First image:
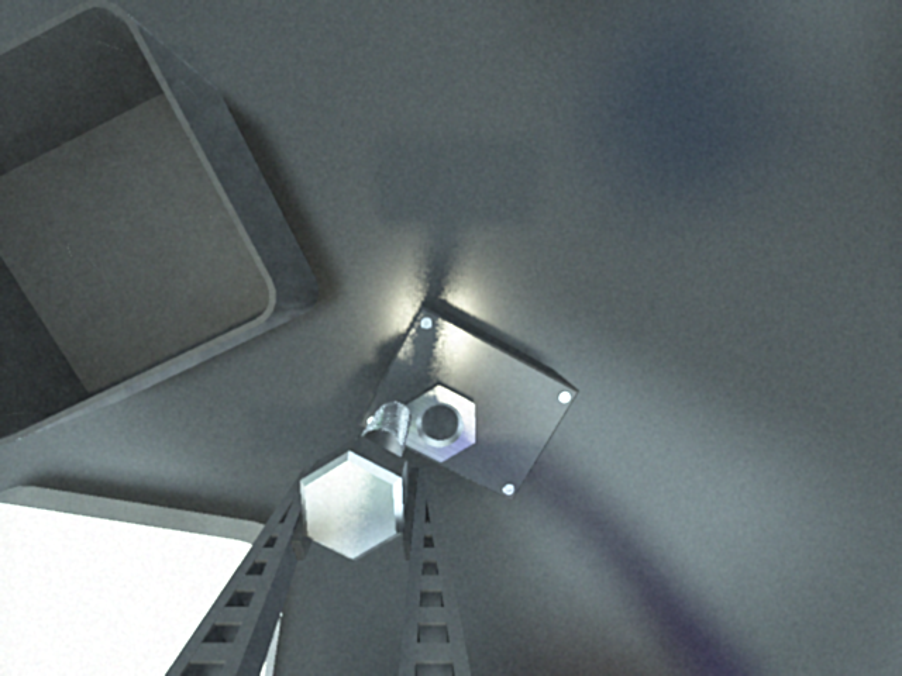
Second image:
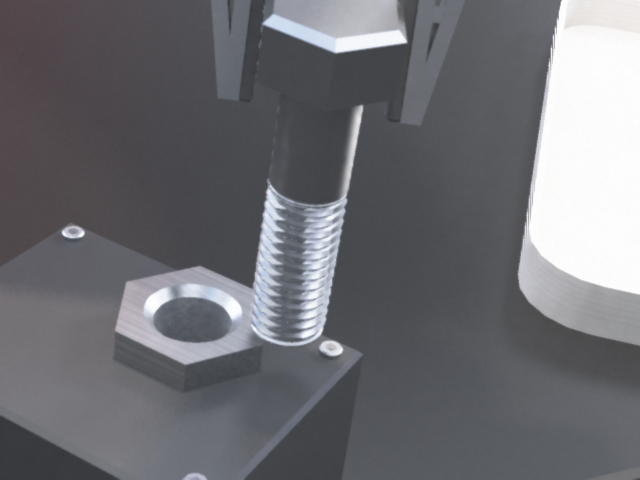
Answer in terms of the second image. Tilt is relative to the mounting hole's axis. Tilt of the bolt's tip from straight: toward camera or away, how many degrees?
Away, 3°

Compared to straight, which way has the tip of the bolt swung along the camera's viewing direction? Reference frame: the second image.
Away from the camera

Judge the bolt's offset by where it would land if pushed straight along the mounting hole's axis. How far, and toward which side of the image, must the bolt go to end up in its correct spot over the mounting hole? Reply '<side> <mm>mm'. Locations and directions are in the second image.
left 19.8mm

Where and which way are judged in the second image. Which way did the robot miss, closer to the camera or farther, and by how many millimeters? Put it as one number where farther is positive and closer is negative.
-4.0 mm

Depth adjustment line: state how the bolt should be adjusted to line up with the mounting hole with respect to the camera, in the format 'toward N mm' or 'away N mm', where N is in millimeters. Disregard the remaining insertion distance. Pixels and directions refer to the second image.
away 4.0 mm
